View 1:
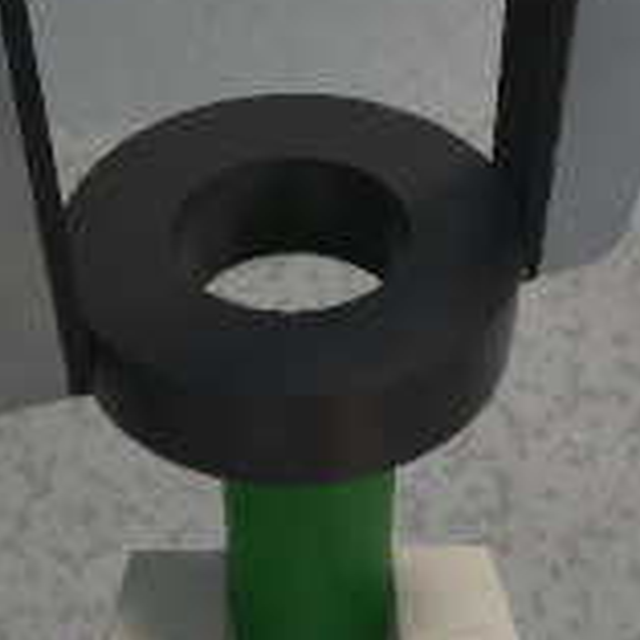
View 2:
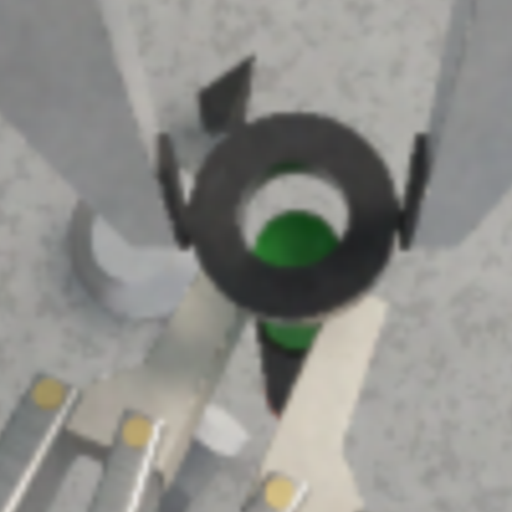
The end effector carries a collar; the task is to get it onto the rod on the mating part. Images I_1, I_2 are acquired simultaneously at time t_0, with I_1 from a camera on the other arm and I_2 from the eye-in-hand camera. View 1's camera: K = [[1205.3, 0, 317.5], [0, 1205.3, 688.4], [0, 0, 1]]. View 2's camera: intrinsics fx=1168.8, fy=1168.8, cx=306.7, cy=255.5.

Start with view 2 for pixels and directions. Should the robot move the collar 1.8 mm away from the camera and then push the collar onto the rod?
No. That move goes the wrong way. Tilt the collar's tail end 4° right and 8° away from the camera, pivoting on its leading end. Move the collar 1.8 mm towards the camera. Then guide it straight on.
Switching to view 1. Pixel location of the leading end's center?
(294, 326)
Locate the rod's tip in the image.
(307, 413)
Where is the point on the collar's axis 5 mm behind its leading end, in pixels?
(292, 266)
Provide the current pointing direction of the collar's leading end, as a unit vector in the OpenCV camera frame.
[0.01, 0.53, 0.85]
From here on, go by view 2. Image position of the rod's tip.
(297, 250)
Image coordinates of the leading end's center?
(296, 225)
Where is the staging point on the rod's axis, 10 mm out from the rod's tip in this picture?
(297, 227)
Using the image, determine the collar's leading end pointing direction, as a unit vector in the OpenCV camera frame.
[0.06, 0.18, 0.98]
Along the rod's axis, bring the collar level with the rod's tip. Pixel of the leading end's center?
(296, 239)
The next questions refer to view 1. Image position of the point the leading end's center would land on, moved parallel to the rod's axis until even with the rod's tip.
(295, 400)
